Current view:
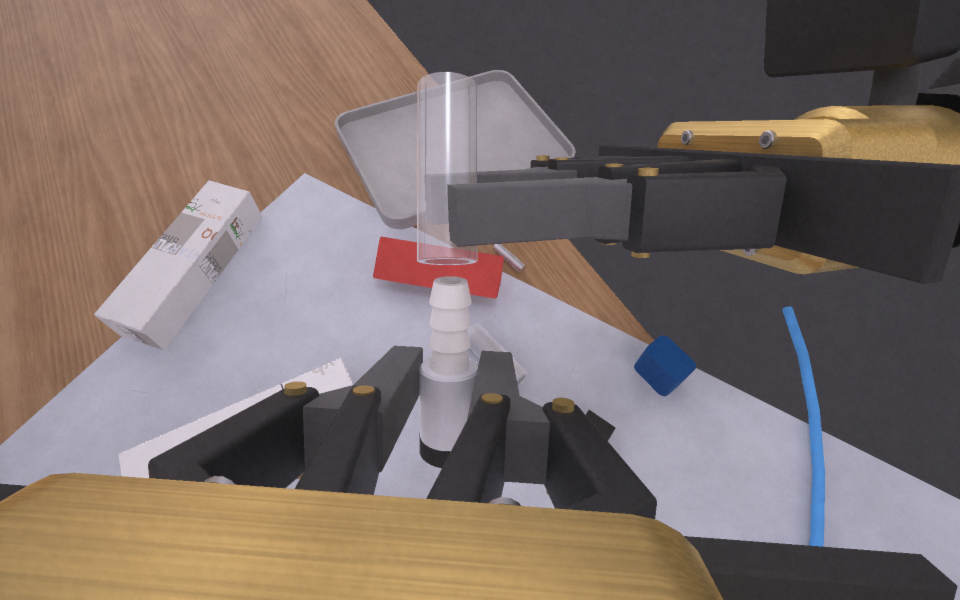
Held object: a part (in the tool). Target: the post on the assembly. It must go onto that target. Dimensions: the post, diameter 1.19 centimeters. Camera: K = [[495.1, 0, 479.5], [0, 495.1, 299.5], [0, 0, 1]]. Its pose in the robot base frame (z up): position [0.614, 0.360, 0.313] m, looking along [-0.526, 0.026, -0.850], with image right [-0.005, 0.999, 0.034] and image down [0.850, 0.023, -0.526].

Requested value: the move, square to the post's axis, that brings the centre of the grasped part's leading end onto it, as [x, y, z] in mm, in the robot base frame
[0.2, 1.0, 0.1]
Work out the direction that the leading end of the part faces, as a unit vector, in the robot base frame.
[0.87, 0.02, -0.49]
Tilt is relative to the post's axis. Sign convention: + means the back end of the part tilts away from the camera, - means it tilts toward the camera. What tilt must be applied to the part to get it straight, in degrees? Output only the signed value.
-21.1
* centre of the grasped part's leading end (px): [447, 261]
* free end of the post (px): [450, 280]
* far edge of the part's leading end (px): [447, 265]
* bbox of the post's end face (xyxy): [433, 276, 467, 285]
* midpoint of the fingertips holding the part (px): [439, 206]
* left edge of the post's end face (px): [433, 280]
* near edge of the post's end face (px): [450, 285]
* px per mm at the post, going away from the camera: 1.0
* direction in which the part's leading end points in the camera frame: [0.00, 1.00, -0.04]
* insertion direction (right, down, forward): [-0.03, 0.95, 0.32]
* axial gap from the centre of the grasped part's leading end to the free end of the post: 5.4 mm
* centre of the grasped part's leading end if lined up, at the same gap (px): [450, 262]
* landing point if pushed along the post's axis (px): [447, 280]
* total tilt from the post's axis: 21.1°
